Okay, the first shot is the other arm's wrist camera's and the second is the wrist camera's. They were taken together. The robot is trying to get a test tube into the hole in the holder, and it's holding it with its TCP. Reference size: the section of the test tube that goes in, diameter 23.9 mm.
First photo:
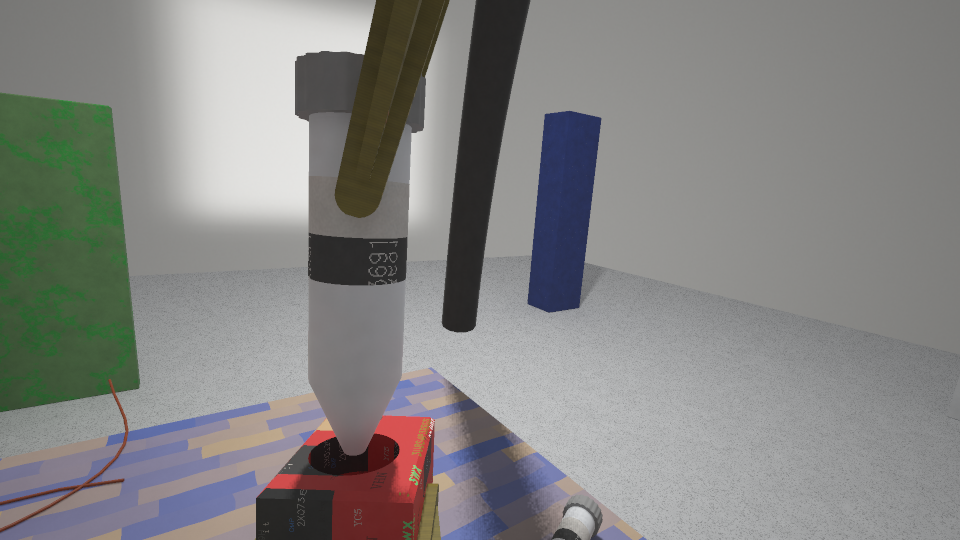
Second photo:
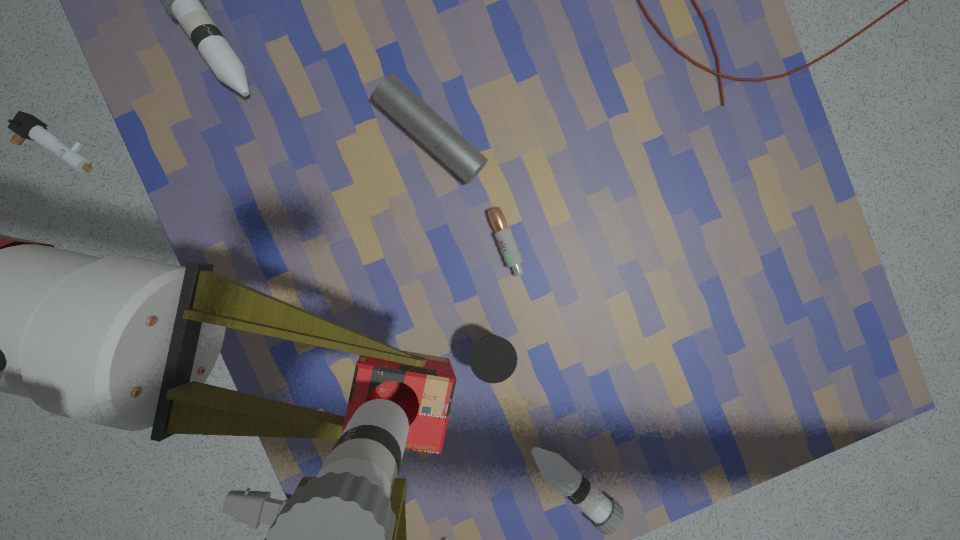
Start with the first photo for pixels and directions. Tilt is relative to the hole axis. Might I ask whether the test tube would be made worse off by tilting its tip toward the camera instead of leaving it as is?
No
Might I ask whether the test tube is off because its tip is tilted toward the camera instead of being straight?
No
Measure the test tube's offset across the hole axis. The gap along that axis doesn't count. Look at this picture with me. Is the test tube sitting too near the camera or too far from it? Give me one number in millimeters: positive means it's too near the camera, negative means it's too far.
+2.2 mm
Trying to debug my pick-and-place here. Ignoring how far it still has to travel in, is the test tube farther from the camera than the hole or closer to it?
Closer
